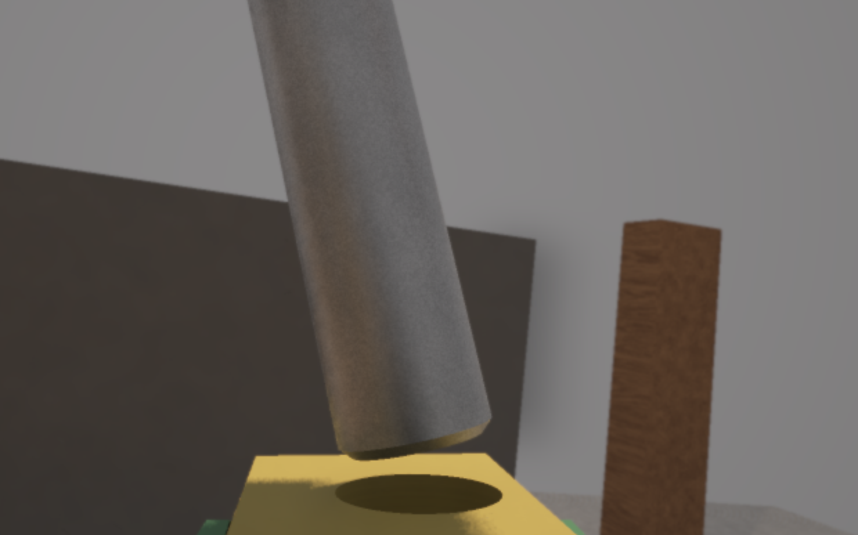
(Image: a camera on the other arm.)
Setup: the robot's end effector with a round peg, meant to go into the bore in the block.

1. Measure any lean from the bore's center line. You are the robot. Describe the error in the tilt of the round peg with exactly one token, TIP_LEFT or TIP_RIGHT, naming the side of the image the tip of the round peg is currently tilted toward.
TIP_RIGHT
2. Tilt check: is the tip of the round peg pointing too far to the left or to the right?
right
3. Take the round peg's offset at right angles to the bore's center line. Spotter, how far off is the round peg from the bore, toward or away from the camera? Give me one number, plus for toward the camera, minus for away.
-2.8 mm
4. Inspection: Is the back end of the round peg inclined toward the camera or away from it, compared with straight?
The back end is inclined 2.0° away from the camera.
